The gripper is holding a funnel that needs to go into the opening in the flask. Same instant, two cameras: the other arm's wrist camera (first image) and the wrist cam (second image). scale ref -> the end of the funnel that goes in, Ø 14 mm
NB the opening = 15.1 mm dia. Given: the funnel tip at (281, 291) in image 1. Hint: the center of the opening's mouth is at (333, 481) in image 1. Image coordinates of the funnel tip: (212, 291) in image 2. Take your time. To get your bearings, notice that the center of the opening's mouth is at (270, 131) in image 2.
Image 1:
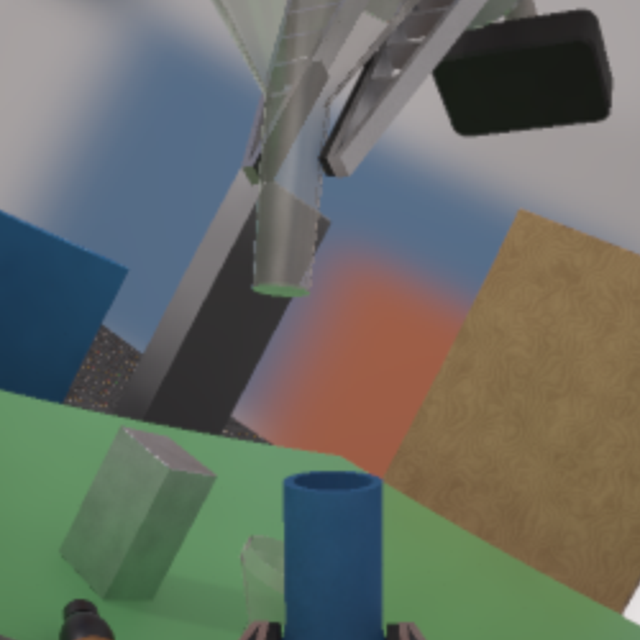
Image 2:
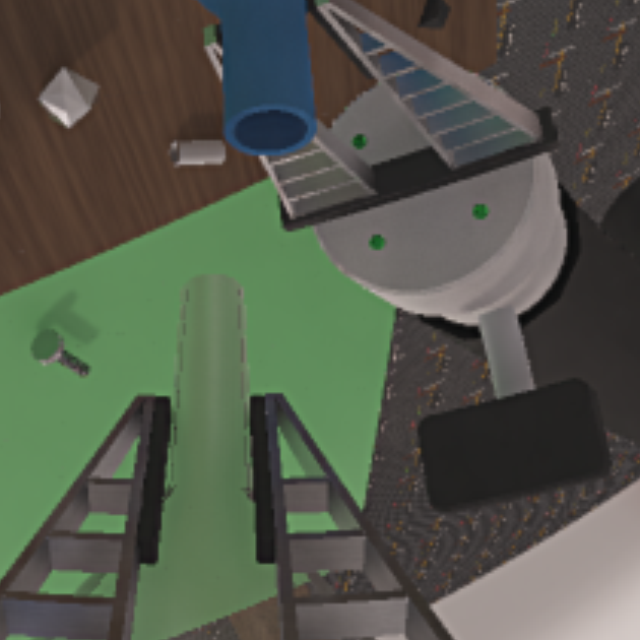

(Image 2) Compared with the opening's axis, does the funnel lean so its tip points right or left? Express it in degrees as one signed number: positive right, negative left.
1.4

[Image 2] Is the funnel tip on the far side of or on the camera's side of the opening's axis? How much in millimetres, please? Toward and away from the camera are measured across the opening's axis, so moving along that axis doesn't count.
1.5 mm to the camera's side

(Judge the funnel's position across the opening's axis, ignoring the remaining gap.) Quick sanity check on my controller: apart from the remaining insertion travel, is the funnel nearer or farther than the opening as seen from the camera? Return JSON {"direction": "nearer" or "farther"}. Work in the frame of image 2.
{"direction": "nearer"}

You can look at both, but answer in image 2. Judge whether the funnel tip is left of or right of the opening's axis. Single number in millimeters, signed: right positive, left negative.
-12.2

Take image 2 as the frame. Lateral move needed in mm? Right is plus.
12.2 mm

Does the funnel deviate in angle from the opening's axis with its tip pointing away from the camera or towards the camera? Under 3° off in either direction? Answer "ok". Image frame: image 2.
away

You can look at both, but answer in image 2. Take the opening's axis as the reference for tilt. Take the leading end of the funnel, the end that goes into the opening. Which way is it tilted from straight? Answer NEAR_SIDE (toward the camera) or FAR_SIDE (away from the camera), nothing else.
FAR_SIDE
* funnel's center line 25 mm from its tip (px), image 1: (291, 170)
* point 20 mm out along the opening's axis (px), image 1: (332, 377)
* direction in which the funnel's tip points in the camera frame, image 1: [-0.06, 0.95, -0.31]
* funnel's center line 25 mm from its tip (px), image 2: (210, 410)
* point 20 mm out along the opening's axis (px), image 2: (275, 216)
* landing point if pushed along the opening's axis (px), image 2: (210, 129)
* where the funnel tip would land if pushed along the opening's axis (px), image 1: (281, 472)
